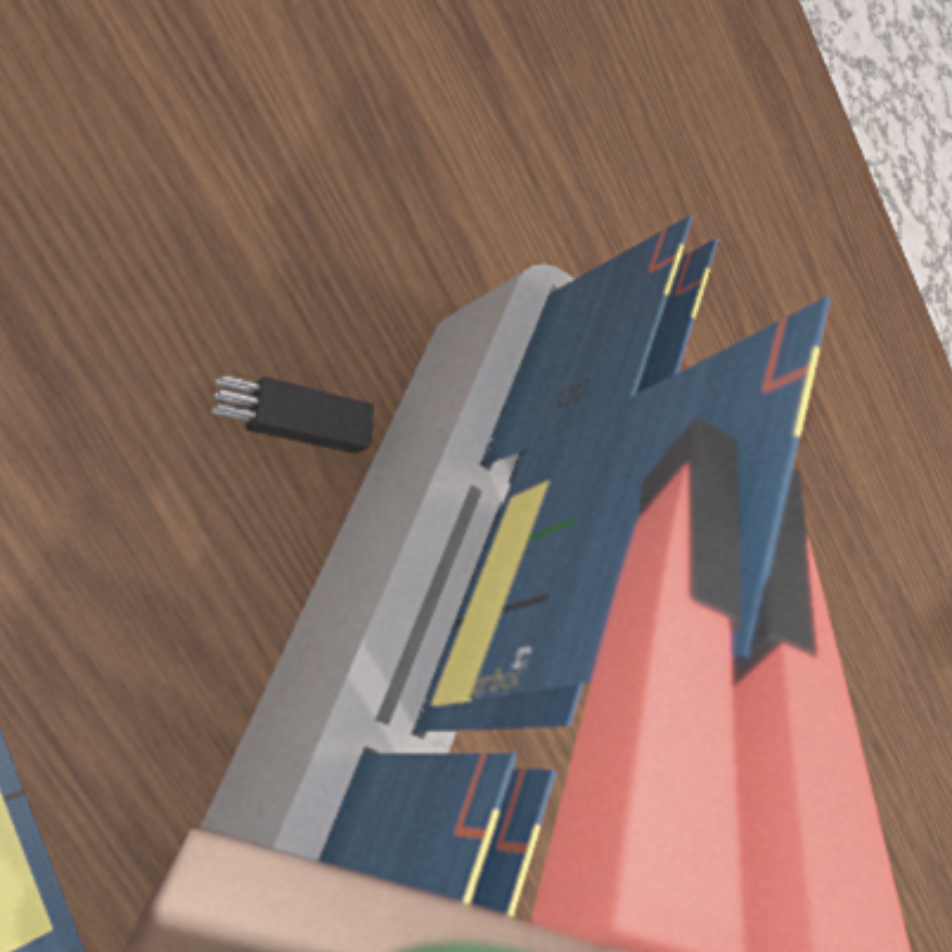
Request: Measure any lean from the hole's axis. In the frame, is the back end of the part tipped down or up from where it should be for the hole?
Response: up
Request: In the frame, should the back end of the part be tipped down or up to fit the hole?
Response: down
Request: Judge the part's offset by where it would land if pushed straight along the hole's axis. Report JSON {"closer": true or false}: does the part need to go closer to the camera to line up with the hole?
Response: {"closer": false}
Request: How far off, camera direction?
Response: 6 mm too close to the camera.
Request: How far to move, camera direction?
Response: 6 mm away from the camera.
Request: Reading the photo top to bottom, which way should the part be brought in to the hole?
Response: Toward the bottom
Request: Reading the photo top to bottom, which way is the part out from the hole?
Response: Toward the top
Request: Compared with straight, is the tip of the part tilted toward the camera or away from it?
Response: The tip is tilted 4° away from the camera.
